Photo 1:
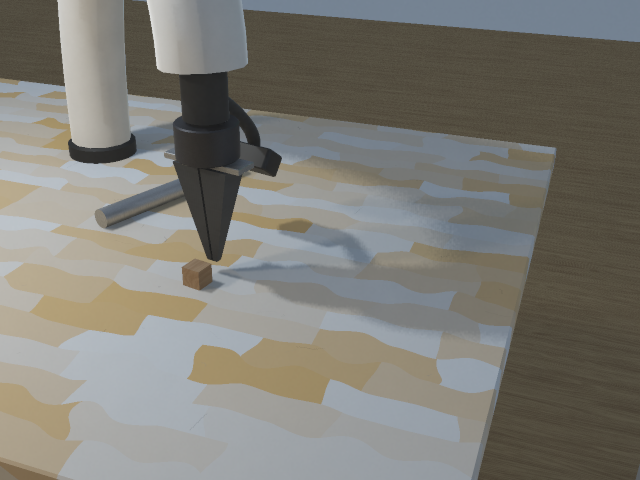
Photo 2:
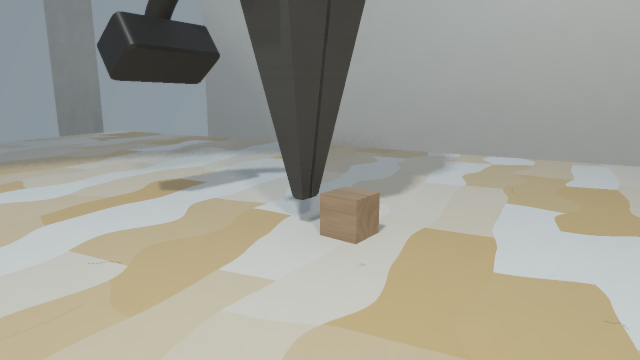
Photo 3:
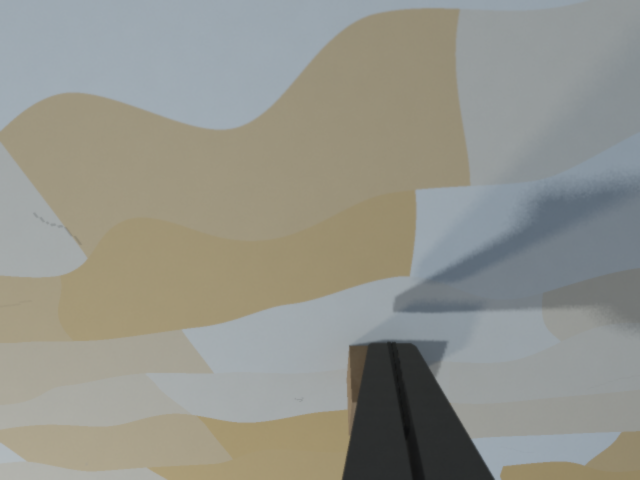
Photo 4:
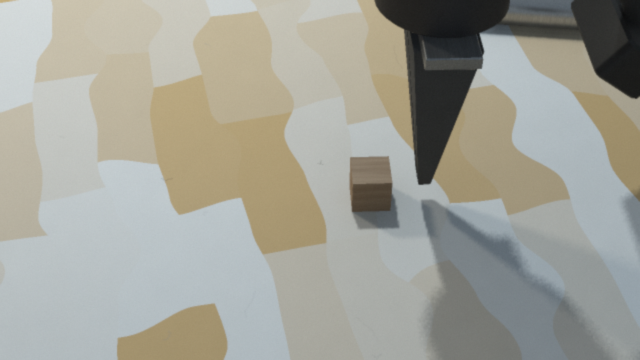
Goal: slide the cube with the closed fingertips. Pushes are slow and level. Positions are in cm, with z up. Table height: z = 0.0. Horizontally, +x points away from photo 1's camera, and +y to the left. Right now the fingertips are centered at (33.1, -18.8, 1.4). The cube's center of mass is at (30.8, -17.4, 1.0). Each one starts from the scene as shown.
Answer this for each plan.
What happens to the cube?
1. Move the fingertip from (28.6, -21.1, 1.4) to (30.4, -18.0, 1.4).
It slides along with almost no turn.
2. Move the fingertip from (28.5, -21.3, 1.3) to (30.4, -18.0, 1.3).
It slides along with almost no turn.
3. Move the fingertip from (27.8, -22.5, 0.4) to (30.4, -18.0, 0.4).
It slides along with almost no turn.
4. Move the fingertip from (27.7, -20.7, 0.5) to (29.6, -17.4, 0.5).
It slides, and turns clockwise by about 35° (seen from above).
